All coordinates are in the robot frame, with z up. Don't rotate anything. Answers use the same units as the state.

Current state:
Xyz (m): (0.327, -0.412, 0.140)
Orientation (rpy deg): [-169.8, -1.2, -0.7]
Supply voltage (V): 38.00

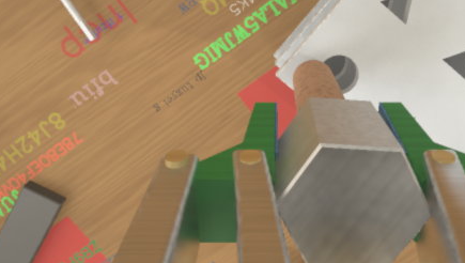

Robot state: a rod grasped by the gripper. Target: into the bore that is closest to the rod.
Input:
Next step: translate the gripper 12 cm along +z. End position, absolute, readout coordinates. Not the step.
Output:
(0.327, -0.412, 0.260)
